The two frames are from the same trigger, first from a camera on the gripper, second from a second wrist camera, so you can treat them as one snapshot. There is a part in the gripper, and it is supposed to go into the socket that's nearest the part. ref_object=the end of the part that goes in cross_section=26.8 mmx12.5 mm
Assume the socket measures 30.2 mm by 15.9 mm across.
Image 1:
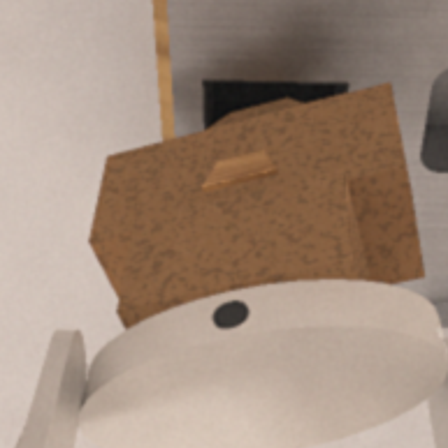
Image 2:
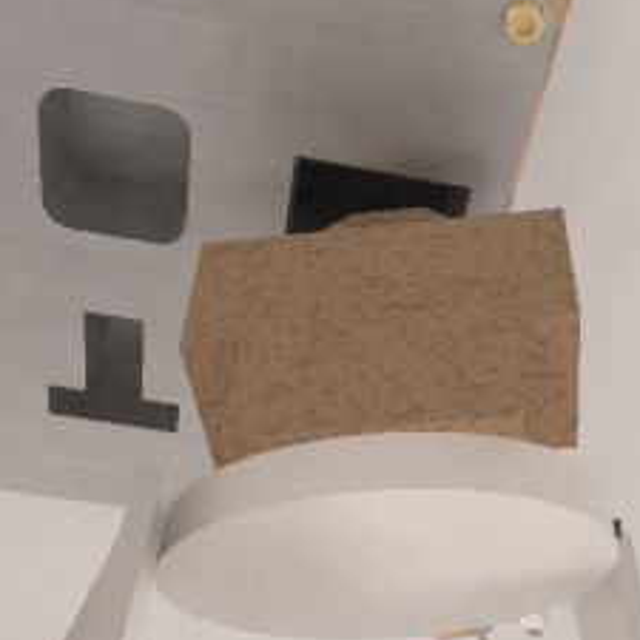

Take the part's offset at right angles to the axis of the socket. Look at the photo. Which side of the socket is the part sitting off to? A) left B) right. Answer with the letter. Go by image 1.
A
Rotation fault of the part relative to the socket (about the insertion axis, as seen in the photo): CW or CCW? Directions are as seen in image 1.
CCW
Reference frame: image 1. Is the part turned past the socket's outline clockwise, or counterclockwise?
counterclockwise
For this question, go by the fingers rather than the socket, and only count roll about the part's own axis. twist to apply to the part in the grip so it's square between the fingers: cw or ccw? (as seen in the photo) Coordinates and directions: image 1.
cw
